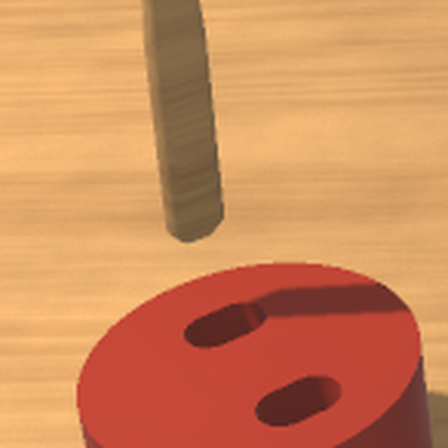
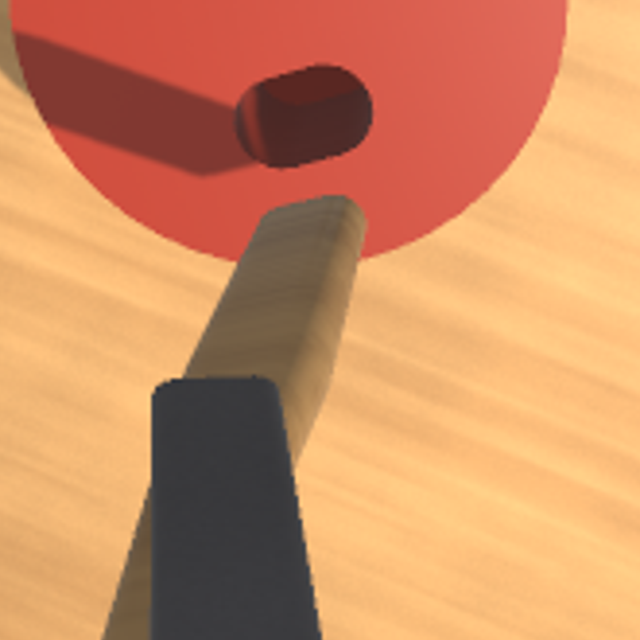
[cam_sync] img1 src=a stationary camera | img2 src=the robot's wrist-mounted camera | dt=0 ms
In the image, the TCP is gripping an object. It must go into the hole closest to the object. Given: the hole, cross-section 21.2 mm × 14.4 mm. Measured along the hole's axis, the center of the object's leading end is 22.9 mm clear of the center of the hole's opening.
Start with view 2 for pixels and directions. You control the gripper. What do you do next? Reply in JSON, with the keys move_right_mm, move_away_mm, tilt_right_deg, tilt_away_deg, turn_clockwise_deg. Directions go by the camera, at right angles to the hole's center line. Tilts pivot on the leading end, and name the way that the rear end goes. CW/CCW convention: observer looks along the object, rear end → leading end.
{"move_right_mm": -4.5, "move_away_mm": -7.1, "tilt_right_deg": 3, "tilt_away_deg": 5, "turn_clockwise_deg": -2}
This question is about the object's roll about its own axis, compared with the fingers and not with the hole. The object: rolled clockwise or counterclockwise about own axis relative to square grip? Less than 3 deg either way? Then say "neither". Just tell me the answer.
counterclockwise
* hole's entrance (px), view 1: x=225, y=324
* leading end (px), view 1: x=196, y=234
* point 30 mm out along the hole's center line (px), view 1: x=209, y=223
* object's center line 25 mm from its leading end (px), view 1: x=187, y=152
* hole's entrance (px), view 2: x=302, y=117
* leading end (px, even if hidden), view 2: x=313, y=221
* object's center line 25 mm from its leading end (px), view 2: x=293, y=276
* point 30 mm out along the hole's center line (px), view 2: x=287, y=183
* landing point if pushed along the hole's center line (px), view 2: x=323, y=167
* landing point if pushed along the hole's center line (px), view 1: x=209, y=310
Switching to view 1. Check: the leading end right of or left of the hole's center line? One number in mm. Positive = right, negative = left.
-3.4
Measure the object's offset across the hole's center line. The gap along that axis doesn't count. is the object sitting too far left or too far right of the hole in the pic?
too far left
